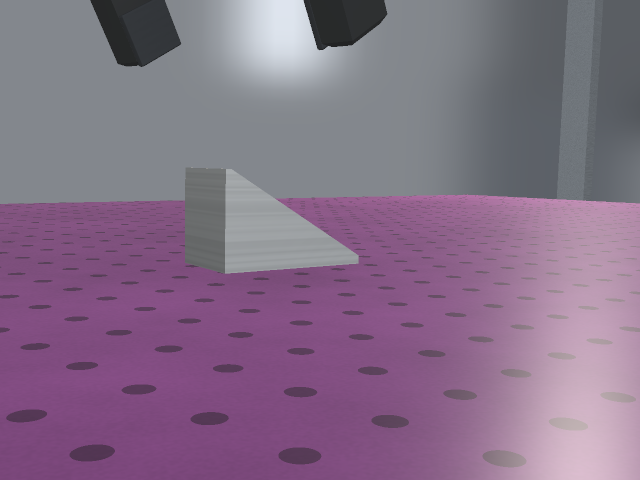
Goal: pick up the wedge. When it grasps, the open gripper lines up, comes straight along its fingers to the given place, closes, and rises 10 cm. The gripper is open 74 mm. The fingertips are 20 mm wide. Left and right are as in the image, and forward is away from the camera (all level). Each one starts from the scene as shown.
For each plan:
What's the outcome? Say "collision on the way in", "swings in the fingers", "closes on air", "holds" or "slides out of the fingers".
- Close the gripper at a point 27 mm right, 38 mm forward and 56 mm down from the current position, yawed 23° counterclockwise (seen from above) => slides out of the fingers
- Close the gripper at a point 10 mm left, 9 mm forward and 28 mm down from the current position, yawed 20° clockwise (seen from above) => closes on air
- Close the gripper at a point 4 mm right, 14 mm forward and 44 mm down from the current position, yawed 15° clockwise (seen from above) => holds
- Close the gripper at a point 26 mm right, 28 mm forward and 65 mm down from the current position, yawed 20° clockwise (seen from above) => holds
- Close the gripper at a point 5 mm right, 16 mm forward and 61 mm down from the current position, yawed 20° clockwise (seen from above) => holds
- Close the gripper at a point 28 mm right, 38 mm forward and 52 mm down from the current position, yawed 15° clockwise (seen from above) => closes on air
